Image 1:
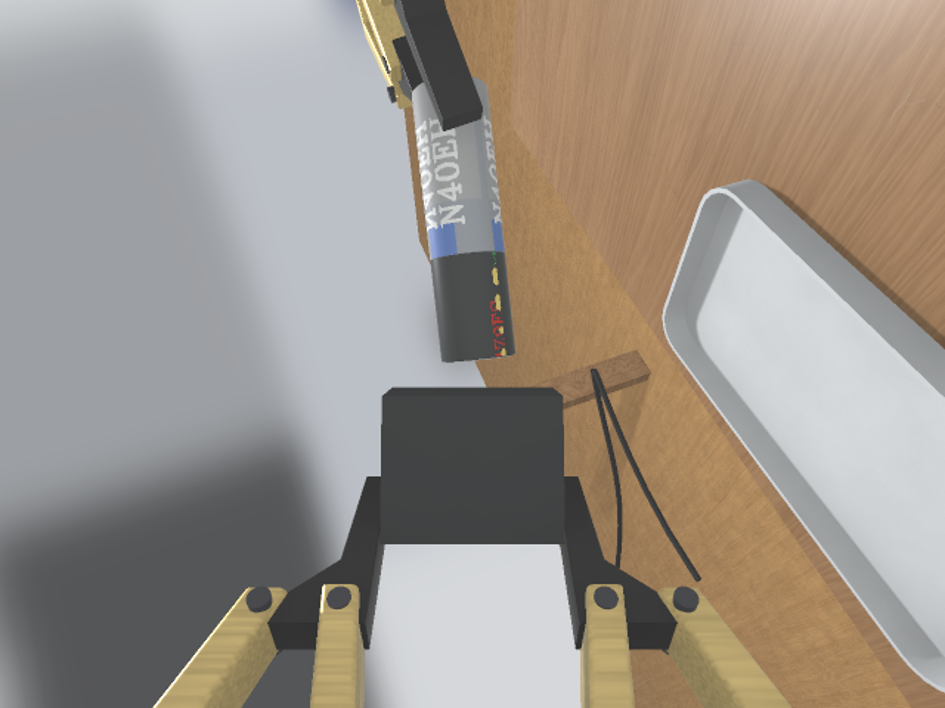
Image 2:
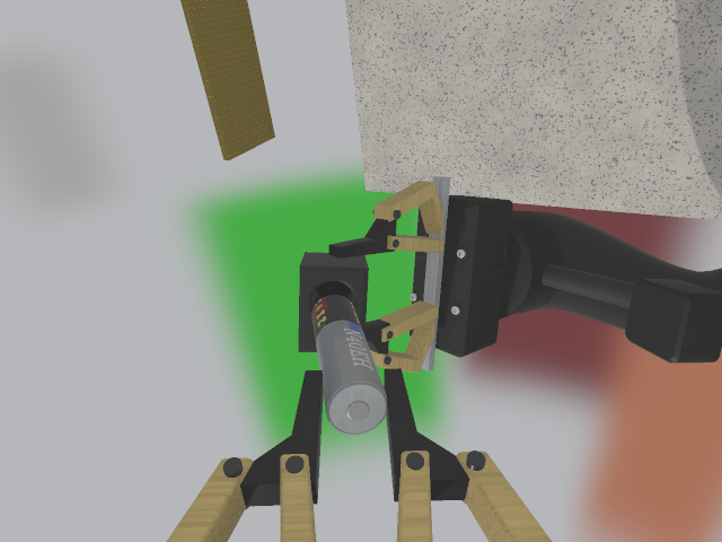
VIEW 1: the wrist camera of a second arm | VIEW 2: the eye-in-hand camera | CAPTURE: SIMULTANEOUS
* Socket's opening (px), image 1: (490, 388)
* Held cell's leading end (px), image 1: (478, 358)
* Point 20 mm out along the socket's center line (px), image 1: (490, 307)
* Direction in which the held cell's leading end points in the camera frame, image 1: [0.11, 0.99, 0.04]
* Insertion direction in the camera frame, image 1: [0.00, 1.00, -0.08]
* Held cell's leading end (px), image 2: (333, 314)
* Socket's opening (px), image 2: (333, 302)
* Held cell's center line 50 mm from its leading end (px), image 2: (350, 380)
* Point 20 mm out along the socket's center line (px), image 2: (332, 317)
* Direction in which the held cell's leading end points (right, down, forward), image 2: [-0.16, -0.33, 0.93]
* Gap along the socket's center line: 7 mm
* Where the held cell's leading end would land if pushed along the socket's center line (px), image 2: (333, 308)
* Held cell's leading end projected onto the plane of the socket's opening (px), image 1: (478, 388)
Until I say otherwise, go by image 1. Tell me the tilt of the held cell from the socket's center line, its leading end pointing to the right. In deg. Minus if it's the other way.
6
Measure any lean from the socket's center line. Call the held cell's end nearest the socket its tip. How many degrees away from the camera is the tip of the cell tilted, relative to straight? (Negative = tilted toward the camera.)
7°
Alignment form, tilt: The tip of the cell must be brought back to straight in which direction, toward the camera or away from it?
The tip must be brought back 7° toward the camera.
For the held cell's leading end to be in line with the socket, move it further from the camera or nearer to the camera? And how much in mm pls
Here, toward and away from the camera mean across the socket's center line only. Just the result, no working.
0 mm
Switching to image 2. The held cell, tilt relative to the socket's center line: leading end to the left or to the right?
Left
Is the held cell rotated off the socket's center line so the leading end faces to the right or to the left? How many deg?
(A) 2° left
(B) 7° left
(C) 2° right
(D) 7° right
B
